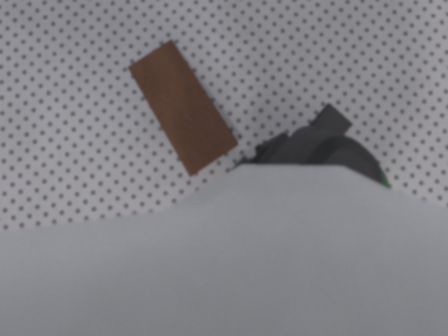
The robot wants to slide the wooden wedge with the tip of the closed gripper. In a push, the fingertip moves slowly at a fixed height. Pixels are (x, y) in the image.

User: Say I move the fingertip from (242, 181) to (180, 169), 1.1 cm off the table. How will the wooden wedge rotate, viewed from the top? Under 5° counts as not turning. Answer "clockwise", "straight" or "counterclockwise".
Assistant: clockwise
